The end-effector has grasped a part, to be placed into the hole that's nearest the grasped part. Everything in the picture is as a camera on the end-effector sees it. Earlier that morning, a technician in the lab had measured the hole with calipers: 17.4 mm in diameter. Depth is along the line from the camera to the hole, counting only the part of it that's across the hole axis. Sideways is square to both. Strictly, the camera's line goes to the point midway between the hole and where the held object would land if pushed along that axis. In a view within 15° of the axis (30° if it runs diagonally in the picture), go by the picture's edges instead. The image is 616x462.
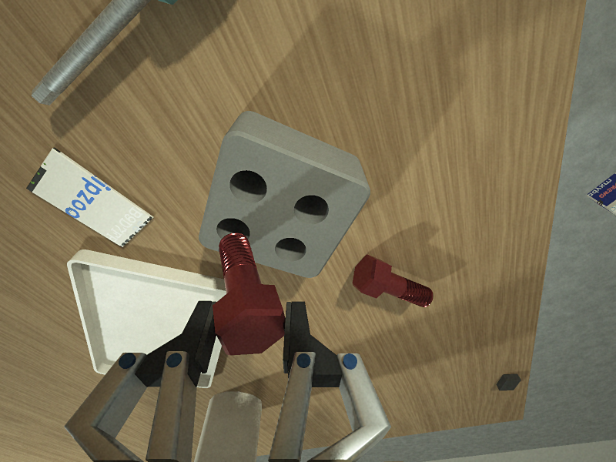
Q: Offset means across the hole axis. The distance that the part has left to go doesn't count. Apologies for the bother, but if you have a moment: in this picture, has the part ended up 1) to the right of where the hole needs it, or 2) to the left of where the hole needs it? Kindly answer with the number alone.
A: 1
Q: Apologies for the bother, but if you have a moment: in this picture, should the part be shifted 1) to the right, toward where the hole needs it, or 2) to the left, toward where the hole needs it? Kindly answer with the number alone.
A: 2
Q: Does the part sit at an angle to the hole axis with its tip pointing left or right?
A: left
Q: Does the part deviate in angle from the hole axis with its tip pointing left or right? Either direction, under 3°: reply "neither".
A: left
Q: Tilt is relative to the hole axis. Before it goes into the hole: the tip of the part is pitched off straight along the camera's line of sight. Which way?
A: Away from the lens
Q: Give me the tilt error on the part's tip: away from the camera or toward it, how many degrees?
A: Away from the camera, 9°
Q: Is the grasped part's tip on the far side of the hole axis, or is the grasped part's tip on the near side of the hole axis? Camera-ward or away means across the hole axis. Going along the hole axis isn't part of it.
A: far side
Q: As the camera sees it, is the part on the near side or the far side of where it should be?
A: the far side
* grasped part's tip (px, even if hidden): x=234, y=244
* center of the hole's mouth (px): x=233, y=231
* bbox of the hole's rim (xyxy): [216, 218, 249, 244]
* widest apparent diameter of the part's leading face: 28 px
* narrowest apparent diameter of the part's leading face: 22 px
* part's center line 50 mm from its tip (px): x=251, y=318
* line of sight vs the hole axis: 40°
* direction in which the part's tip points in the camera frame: [-0.34, -0.55, 0.76]
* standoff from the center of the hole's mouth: 3 mm
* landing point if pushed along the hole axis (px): x=235, y=241
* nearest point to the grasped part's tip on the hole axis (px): x=232, y=234
